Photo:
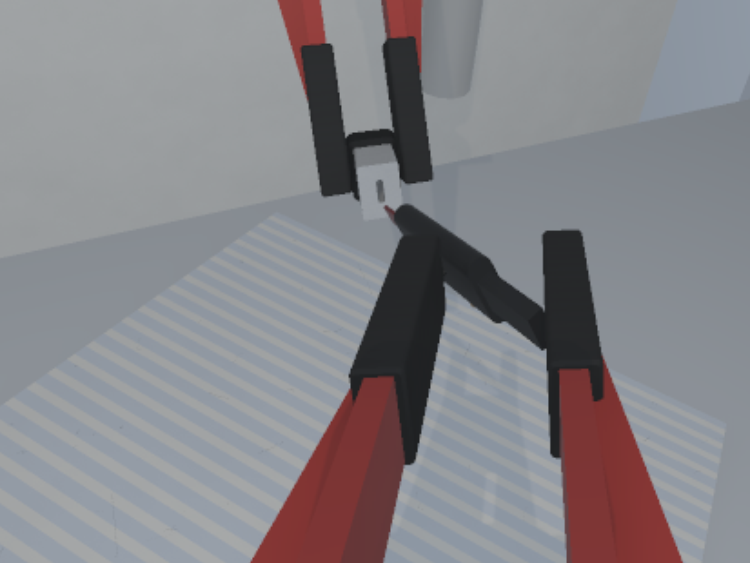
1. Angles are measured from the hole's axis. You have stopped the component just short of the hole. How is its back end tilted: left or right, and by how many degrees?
Right, 18.7°

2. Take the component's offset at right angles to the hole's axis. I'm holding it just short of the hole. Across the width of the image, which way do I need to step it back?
To the left.

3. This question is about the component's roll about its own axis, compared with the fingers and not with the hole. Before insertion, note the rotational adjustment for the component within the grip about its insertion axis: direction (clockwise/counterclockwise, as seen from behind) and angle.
Clockwise, 22.0°

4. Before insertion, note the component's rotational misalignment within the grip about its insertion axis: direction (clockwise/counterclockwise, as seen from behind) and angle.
Counterclockwise, 22.0°

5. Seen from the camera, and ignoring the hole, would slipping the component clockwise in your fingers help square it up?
Yes

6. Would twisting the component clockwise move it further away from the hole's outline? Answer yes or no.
No

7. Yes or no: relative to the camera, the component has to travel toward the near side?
Yes
